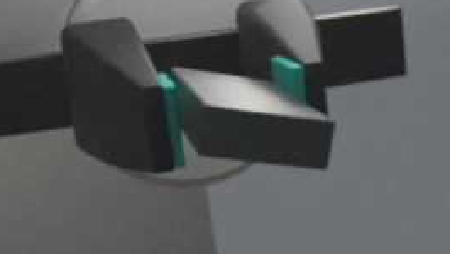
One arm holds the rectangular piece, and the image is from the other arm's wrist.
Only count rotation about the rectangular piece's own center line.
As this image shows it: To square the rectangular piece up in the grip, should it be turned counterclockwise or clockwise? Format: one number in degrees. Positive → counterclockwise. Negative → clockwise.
16
